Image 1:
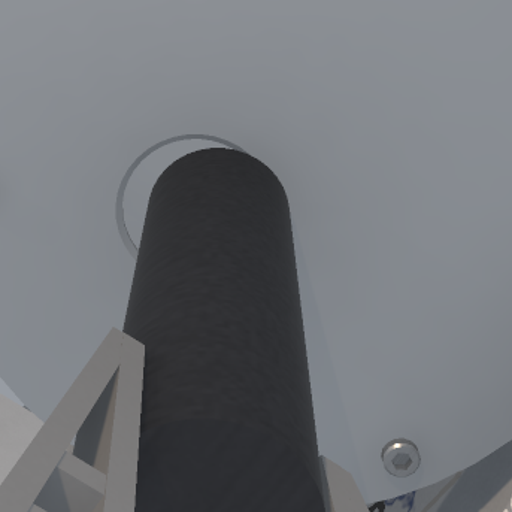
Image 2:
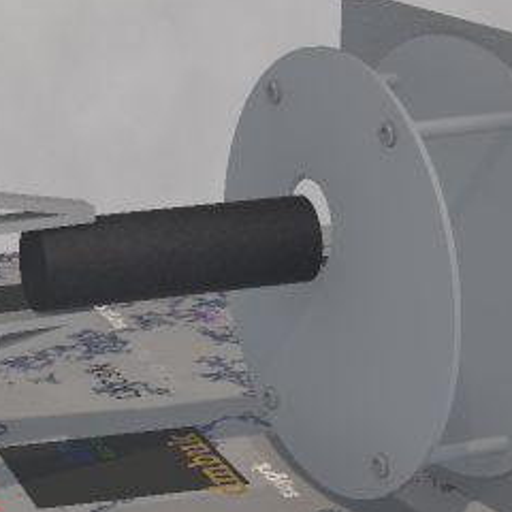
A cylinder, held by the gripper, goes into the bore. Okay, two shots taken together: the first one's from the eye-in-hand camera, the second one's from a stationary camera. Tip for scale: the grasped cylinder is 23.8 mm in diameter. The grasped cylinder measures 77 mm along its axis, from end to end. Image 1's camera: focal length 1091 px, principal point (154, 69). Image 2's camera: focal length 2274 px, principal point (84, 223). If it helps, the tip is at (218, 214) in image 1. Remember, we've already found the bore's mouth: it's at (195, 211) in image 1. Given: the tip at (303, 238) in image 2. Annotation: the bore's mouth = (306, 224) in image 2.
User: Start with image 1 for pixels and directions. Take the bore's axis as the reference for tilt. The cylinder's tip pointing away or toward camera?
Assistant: toward

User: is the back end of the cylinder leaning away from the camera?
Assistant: yes

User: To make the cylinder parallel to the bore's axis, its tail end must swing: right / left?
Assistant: right

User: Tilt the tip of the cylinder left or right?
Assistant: Left
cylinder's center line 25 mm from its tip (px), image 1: (215, 282)
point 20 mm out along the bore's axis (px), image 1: (196, 255)
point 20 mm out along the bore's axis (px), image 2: (241, 233)
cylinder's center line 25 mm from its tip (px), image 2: (218, 247)
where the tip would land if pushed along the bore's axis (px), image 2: (310, 237)
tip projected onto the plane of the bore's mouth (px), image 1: (217, 210)

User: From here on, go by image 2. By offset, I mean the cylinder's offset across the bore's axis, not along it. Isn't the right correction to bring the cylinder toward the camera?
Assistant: No
